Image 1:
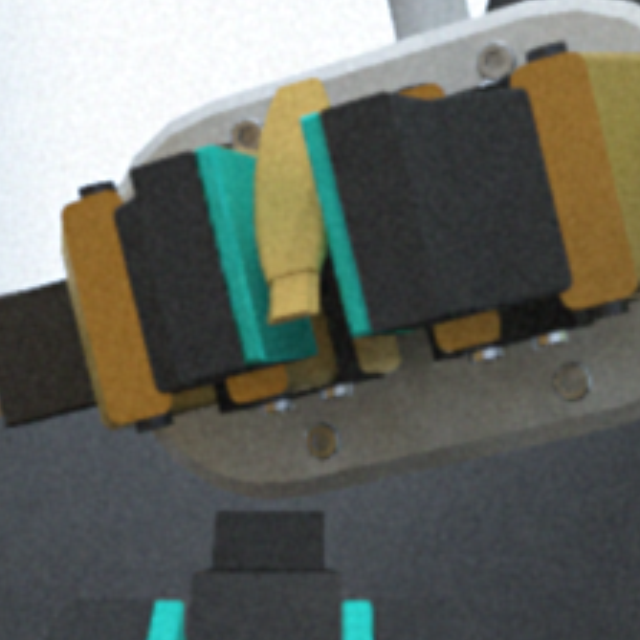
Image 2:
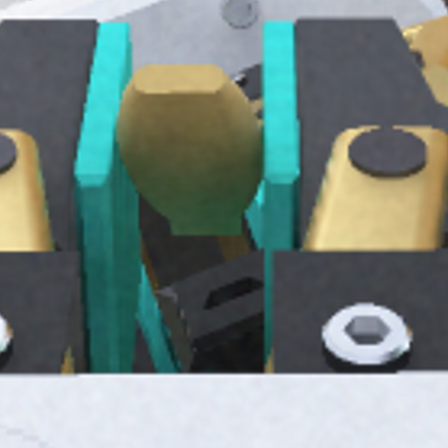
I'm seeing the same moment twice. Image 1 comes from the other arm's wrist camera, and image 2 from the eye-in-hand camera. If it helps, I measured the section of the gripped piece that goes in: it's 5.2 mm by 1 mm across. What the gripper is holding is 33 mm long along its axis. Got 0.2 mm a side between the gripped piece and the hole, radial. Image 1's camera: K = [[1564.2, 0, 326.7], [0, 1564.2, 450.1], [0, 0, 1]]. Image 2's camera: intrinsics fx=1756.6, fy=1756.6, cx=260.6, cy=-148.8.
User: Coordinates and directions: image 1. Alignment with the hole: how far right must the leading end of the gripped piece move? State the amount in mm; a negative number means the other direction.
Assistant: -1.5

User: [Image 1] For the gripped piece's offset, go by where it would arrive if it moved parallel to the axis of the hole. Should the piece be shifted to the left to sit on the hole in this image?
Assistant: Yes

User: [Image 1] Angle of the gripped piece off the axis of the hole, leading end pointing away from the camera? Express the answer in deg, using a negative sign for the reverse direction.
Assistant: 1.1

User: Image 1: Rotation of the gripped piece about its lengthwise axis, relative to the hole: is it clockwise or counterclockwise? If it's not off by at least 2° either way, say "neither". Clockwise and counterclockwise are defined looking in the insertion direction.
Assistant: Clockwise
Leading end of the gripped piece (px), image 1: [291, 317]
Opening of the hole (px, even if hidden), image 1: [270, 527]
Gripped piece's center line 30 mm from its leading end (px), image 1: [298, 104]
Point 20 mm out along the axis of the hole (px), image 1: [274, 352]
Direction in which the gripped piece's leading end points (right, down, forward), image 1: [-0.01, 0.81, -0.58]
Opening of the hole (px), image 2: [232, 291]
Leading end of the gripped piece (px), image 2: [208, 229]
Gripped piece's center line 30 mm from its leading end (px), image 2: [181, 94]
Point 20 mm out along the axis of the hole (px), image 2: [226, 234]
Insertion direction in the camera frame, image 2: [0.01, 0.44, 0.90]
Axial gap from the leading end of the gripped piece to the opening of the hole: 24.7 mm
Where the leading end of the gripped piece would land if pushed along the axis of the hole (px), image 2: [217, 300]
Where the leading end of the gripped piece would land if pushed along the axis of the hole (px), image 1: [287, 529]

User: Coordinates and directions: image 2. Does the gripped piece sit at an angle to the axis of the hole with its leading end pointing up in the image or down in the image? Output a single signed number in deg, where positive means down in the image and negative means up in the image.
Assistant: 0.8
